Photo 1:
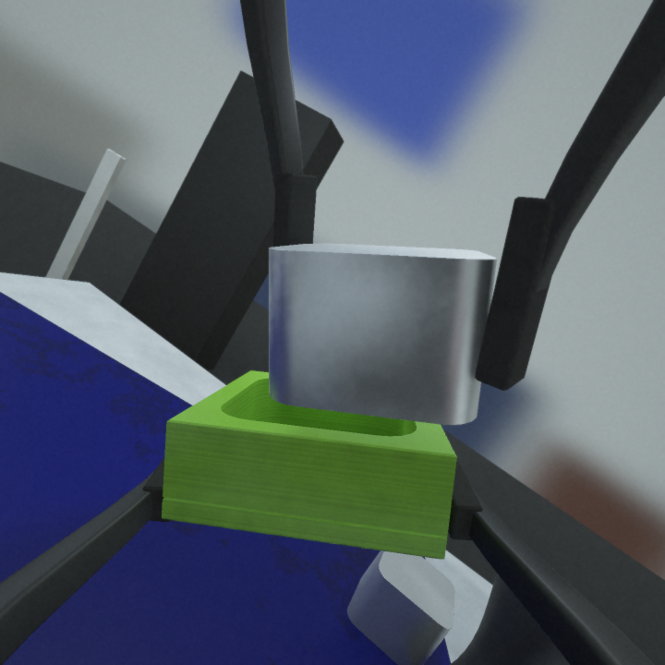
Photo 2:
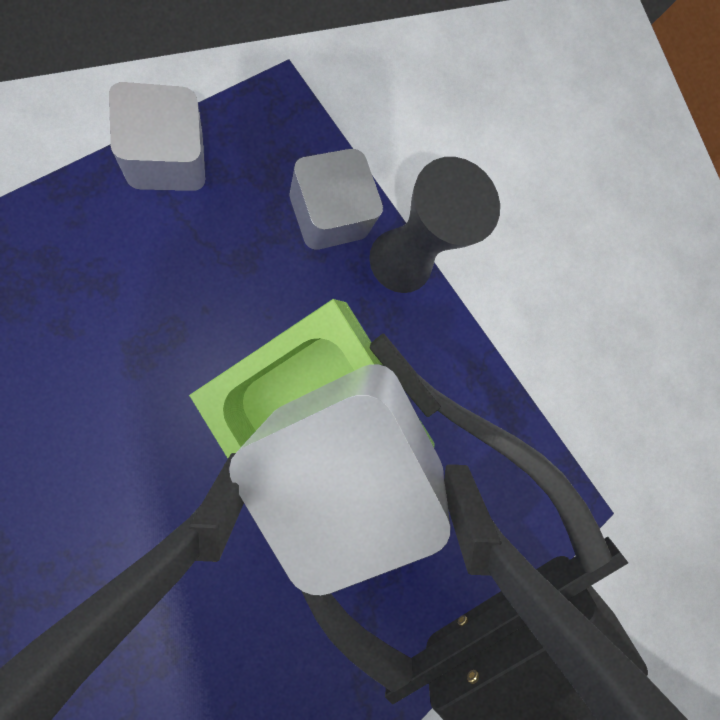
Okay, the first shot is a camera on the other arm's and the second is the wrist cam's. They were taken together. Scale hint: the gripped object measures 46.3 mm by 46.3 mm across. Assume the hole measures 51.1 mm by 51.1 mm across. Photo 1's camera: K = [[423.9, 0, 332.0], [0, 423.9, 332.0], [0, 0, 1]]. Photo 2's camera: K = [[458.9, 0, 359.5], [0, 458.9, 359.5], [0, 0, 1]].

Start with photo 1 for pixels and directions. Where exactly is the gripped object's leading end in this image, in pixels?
(376, 378)
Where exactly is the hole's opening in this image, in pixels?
(324, 401)
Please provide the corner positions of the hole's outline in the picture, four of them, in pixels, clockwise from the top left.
(207, 415), (263, 375), (405, 391), (421, 440)
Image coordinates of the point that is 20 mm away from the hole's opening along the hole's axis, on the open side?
(330, 334)
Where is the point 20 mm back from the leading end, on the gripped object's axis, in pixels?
(381, 301)
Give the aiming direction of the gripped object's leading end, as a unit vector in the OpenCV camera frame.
[-0.04, 0.97, 0.24]
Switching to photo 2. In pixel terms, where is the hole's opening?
(306, 426)
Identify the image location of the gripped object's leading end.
(354, 449)
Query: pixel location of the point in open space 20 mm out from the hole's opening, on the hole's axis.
(287, 440)
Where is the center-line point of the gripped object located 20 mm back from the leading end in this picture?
(345, 478)
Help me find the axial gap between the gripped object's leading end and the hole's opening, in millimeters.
11.2
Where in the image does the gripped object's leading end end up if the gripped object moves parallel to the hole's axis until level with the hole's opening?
(360, 440)
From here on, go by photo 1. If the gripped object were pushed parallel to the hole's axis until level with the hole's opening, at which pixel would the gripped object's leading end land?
(372, 420)
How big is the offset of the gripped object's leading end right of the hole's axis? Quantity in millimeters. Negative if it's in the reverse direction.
13.6
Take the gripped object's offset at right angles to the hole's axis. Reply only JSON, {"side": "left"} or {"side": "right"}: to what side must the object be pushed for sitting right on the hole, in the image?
{"side": "left"}
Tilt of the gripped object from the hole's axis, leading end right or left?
right
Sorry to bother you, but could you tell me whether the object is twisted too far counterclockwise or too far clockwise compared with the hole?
Clockwise
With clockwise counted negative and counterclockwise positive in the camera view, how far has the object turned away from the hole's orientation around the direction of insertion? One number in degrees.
-6°
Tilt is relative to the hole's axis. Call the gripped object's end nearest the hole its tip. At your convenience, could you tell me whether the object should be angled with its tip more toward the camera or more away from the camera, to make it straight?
Toward
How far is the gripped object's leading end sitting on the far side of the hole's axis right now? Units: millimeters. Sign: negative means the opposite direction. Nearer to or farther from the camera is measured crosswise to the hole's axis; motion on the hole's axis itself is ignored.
-14.6
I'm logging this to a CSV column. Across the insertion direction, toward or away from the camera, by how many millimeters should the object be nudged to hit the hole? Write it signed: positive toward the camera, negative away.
-14.6
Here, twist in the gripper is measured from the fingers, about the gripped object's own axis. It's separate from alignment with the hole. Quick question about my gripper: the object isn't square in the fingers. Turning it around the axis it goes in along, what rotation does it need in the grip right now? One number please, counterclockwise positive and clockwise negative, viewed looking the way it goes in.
-31°
